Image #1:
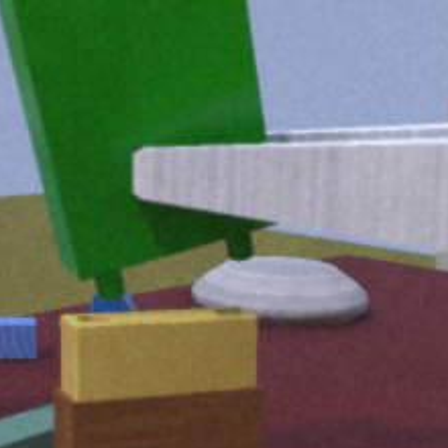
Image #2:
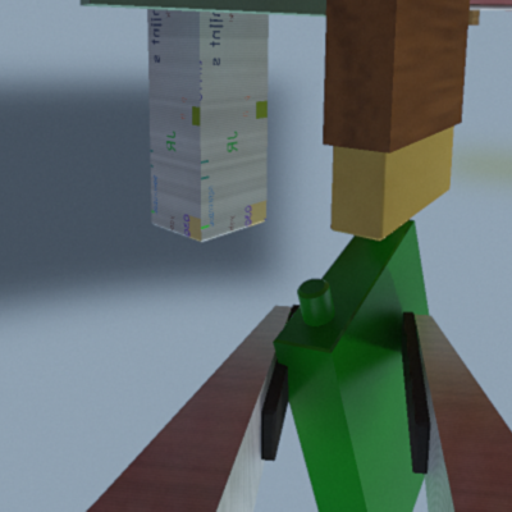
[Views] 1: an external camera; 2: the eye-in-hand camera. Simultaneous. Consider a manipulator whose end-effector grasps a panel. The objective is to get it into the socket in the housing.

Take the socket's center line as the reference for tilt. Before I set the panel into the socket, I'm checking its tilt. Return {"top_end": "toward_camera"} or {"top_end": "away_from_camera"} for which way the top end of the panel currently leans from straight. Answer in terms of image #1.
{"top_end": "toward_camera"}

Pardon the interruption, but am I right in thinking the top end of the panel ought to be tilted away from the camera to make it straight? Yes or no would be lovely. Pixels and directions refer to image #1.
Yes

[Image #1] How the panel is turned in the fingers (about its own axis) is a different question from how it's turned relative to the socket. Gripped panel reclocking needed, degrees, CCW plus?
-22°

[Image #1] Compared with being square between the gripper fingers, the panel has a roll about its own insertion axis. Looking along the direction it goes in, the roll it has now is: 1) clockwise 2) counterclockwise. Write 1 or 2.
2

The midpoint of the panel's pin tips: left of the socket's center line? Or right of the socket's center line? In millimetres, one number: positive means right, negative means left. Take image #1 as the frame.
3.1

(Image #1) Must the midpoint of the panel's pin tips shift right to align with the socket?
no

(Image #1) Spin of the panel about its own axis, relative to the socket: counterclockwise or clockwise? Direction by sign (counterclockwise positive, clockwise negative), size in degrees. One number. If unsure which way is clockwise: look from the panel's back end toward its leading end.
-1

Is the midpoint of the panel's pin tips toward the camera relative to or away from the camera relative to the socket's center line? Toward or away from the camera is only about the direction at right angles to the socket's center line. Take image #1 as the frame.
away

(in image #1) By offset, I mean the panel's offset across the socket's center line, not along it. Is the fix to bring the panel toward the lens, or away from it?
Toward the lens, 9.3 mm.

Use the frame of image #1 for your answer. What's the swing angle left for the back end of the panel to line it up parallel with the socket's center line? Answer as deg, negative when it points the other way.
-11

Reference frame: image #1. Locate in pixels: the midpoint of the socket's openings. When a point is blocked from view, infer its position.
[162, 315]

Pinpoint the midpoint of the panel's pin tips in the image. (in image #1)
[178, 276]

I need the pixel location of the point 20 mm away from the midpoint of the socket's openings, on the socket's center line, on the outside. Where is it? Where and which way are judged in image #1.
[163, 211]

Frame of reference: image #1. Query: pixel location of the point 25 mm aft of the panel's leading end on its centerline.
[154, 153]

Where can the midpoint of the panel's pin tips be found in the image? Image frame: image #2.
[346, 241]

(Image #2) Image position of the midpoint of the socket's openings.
[397, 208]

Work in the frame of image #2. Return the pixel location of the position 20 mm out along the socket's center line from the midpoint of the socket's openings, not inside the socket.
[392, 306]

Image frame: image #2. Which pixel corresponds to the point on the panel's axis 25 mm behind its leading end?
[367, 348]

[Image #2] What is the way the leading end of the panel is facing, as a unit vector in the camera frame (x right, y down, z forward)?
[-0.19, -0.92, -0.33]

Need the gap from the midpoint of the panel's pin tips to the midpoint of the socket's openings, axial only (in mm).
6.1 mm

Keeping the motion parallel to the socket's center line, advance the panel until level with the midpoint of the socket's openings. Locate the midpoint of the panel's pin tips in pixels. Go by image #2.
[347, 210]

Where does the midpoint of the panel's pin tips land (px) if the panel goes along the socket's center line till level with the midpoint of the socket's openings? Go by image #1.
[178, 306]
